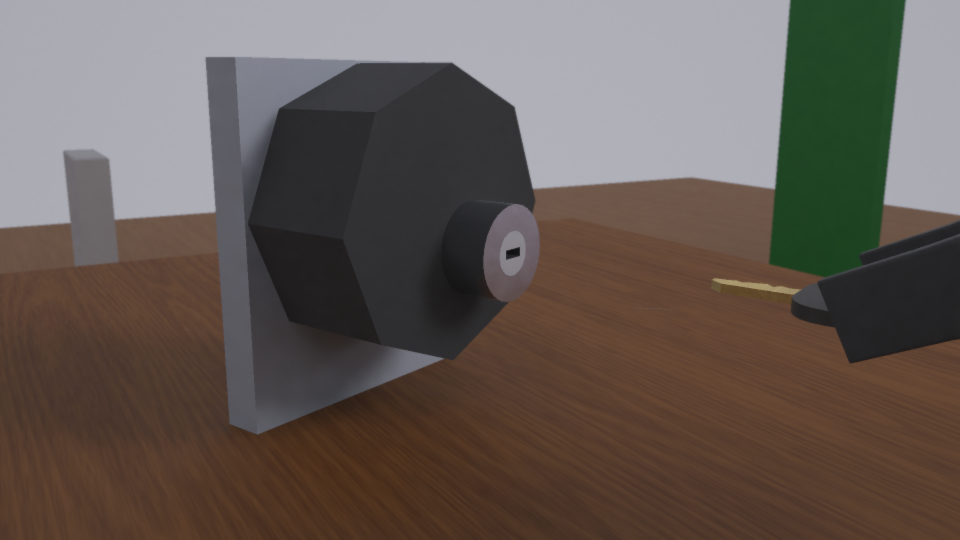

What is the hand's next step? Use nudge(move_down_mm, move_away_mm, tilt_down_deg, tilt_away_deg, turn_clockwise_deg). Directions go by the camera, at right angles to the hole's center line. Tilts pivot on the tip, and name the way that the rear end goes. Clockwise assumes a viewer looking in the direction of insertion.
nudge(0.1, 0.0, 0, 0, 0)

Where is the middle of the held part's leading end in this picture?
[713, 283]

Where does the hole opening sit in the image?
[512, 253]

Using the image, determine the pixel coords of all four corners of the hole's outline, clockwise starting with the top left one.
[505, 250], [519, 246], [519, 256], [505, 260]

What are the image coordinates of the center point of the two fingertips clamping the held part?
[857, 303]

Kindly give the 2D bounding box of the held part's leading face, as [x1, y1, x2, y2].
[711, 278, 715, 288]

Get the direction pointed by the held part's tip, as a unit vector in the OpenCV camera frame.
[-0.81, -0.14, 0.58]

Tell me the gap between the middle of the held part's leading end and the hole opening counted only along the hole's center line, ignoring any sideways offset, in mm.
56.2 mm

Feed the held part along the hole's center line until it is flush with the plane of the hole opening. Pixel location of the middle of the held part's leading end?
[512, 253]
